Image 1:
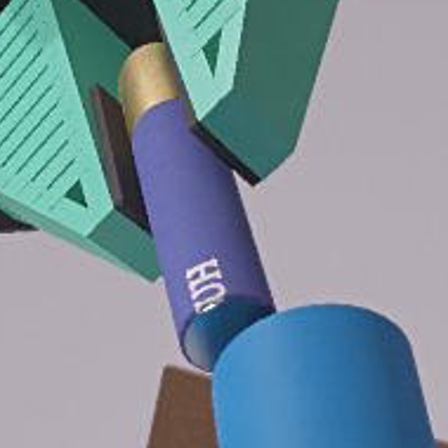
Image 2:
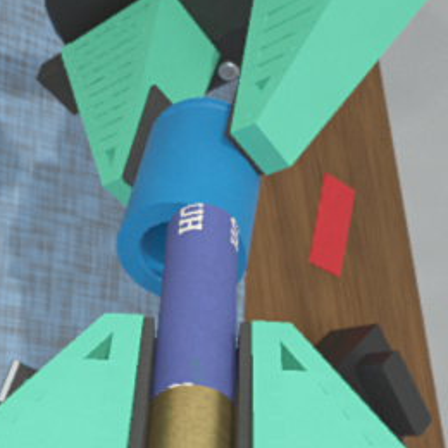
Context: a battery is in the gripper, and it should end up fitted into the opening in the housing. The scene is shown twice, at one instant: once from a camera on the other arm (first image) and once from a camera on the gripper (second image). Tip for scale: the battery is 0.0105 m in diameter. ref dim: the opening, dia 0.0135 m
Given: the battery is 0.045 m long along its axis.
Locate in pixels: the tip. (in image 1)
(231,338)
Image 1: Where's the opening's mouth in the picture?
(313,379)
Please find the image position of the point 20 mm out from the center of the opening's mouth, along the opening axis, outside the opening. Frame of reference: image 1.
(287,240)
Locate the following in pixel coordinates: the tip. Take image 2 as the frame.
(202,231)
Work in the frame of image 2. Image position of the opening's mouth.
(180,256)
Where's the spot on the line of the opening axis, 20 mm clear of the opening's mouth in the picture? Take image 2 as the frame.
(157,351)
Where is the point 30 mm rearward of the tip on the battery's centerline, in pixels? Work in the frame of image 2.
(193,394)
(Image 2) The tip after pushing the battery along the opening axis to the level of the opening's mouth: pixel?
(205,218)
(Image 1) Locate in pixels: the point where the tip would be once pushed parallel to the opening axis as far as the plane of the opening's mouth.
(234,360)
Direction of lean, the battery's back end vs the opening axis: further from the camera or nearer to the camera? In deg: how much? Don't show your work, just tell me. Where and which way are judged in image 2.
nearer, 1°
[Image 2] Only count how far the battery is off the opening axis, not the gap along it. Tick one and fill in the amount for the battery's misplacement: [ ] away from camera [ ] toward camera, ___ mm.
Toward camera, 8.7 mm
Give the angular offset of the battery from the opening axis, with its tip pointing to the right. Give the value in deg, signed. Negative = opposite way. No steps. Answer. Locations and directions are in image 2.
-6
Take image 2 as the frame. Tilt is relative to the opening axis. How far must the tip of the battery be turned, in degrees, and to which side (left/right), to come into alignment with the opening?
6 degrees, right
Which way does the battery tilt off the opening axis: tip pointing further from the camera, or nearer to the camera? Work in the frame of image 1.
nearer
